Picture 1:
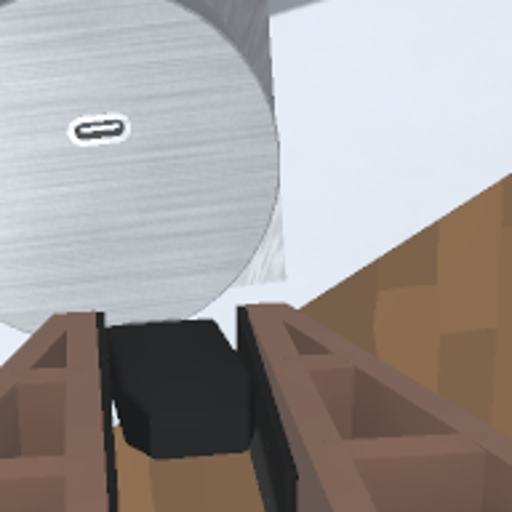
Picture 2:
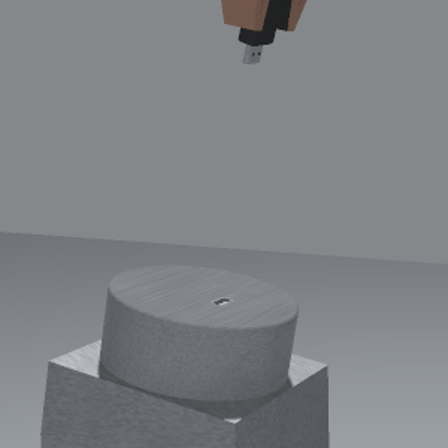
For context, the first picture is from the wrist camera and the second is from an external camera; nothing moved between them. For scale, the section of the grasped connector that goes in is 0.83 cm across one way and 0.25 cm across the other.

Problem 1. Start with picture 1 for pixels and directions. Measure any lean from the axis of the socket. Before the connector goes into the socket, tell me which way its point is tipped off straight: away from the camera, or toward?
Away
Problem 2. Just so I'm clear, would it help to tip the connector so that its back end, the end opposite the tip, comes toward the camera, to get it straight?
No
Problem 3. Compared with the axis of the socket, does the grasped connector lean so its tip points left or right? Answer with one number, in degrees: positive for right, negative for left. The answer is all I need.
-5.0
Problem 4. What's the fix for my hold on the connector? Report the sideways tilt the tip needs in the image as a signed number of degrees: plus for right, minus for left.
5.0°
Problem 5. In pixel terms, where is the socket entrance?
(99, 129)
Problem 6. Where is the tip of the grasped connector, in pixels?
(151, 329)
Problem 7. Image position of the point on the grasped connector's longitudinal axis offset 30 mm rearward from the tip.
(193, 419)
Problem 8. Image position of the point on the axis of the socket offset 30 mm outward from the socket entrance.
(104, 183)
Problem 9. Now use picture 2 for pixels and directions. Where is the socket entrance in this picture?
(222, 301)
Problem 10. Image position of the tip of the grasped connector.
(251, 62)
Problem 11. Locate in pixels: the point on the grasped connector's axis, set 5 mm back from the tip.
(254, 48)
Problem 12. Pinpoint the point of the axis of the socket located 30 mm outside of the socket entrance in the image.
(233, 220)
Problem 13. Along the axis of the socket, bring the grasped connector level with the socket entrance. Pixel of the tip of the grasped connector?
(216, 303)
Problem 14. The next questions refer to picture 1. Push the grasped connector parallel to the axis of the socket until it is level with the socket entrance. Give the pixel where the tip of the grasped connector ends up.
(121, 128)
